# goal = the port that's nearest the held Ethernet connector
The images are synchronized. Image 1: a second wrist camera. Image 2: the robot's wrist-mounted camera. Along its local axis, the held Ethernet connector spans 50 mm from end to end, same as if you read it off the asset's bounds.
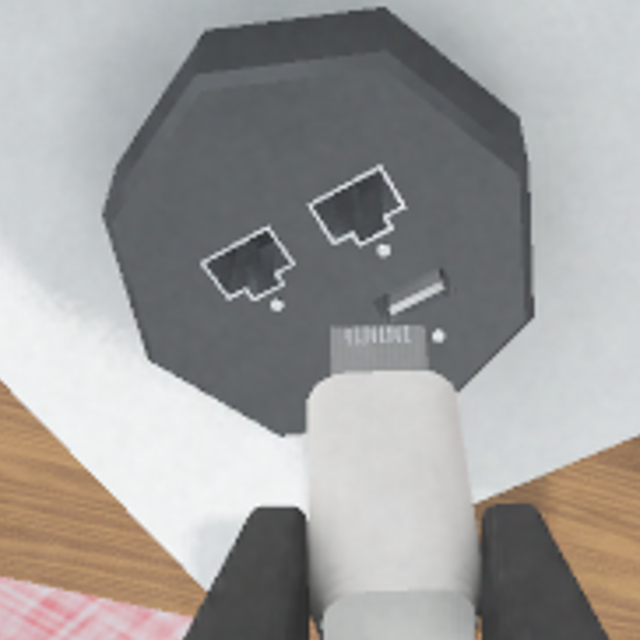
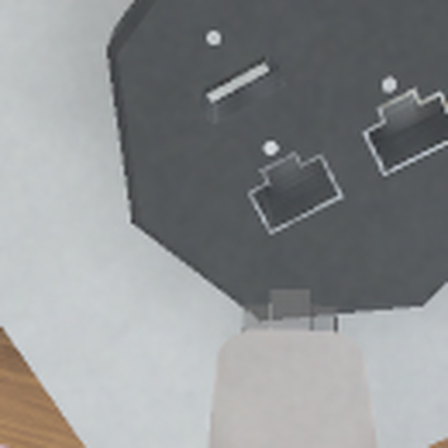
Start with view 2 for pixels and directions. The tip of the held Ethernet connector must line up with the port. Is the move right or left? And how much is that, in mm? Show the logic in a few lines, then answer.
Tip at [288, 328], port at [295, 194]
Gap along the axis ≈ 42.2 mm
Pushed straight in, it lands at [277, 215]
Its miss has a component of 20.3 px left
Scale that way ≈ 6.4 px/mm
Offset = 20.3 / 6.4 = 3.2 mm
=> 3.2 mm right
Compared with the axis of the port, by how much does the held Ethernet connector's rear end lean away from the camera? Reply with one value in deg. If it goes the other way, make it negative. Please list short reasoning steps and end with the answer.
Tip at [288, 328]
20 mm back along its center line: [290, 404]
If it were straight, that would be at [295, 402]
The difference has a component of 1.7 px farther from the camera
At about 7.77 px/mm, that's 1.7 / 7.77 = 0.2 mm
Its rear end leans asin(0.2 / 20) = 1° that way, so its tip points closer to the camera
=> 1
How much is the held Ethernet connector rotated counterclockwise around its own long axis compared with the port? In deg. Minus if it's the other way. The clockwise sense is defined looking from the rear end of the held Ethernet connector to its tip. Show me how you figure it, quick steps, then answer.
Across its tip, its midline runs from [243, 327] to [334, 329]
Matched to the port, that would run from [248, 347] to [329, 308]
So it's rolled about 29° clockwise
=> -29
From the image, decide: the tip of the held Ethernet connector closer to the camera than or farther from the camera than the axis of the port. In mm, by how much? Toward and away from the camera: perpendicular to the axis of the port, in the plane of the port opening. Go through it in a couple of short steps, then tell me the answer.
View 2: tip at [288, 328], port at [295, 194]
View 1: tip at [377, 347], port at [356, 205]
Let g be the gap along the axis, d the offset away from view 2's camera, and s the offset to the right in view 2
s ≈ -3.2 mm
In view 2 it looks 16.2 mm out along the axis: 0.32 g + 0.95 d + 0.02 s = 16.2
In view 1 it looks 16.9 mm out along the axis: 0.47 g - 0.87 d + 0.16 s = 16.9
Solving: g = 42.3 mm, d = 2.9 mm
=> 2.9 mm farther
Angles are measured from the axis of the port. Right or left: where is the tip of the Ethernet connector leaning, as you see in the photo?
right
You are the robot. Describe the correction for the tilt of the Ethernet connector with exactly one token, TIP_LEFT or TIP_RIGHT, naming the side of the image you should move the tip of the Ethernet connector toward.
TIP_LEFT
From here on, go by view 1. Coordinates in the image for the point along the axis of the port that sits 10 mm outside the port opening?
[356, 240]
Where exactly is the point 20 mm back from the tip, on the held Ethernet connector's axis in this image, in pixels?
[384, 446]
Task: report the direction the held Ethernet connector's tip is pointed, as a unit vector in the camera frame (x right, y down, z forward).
[-0.05, -0.72, 0.69]
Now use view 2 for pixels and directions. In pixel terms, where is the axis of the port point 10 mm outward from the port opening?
[298, 216]
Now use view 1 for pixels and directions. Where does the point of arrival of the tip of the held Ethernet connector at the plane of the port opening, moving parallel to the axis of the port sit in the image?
[374, 184]
